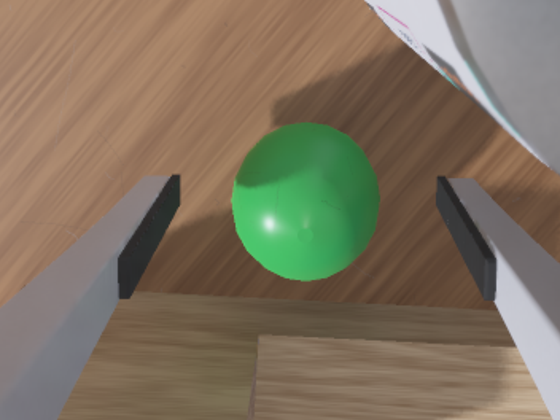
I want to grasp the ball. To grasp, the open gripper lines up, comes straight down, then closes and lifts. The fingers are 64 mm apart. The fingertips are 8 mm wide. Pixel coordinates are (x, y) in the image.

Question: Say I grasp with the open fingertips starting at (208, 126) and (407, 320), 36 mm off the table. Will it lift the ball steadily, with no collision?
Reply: No.
